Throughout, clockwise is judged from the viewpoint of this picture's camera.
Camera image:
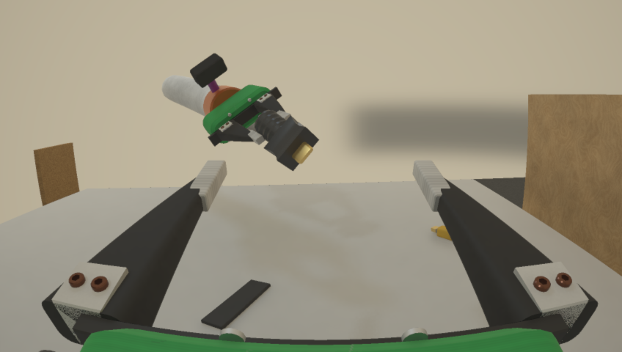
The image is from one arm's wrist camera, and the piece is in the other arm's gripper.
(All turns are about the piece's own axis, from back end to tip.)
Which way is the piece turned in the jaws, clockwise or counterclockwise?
counterclockwise

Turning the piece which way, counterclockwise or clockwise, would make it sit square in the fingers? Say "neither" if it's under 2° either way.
clockwise
